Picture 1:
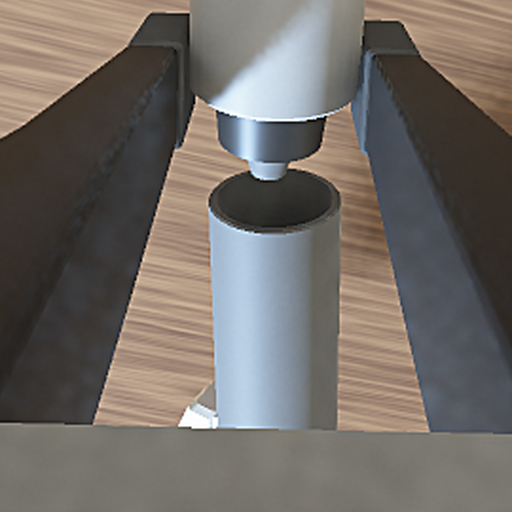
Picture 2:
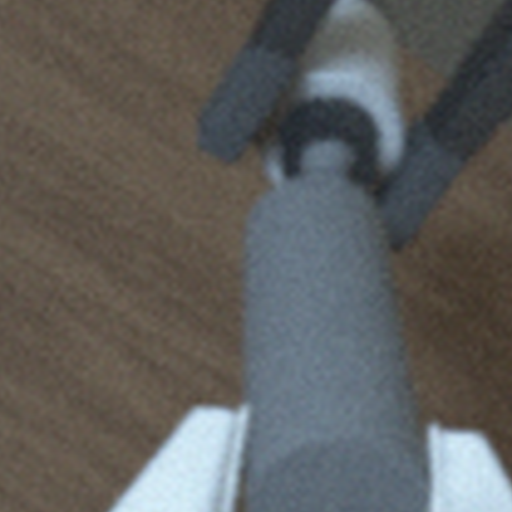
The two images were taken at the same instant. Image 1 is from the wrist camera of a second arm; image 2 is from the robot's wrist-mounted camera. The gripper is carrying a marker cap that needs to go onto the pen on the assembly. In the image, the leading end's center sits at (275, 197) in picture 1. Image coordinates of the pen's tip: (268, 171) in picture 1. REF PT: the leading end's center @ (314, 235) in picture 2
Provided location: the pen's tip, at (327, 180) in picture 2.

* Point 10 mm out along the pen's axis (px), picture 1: (264, 233)
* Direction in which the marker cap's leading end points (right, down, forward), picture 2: [-0.10, -0.71, 0.69]
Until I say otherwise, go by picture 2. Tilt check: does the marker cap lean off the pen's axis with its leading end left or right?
Left
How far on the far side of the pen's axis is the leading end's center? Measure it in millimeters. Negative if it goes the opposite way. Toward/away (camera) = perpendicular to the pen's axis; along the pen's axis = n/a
5.1
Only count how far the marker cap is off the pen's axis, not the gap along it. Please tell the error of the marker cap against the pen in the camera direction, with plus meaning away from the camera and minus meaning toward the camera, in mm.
+5.1 mm
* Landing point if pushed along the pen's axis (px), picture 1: (277, 154)
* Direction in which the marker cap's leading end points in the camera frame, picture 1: [0.00, -0.93, -0.36]
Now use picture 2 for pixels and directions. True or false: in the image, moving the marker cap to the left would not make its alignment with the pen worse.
False
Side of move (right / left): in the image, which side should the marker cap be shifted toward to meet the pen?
Right
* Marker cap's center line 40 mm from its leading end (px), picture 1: (277, 415)
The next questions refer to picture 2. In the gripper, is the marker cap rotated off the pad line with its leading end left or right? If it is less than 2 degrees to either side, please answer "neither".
Left
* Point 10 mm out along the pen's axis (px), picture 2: (326, 214)
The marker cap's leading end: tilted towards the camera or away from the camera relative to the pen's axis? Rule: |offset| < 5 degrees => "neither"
neither
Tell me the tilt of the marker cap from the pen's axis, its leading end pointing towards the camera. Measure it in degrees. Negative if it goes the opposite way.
1
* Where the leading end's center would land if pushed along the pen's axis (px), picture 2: (315, 211)
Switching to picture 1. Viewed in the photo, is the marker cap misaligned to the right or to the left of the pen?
Right
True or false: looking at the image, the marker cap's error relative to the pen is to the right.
True
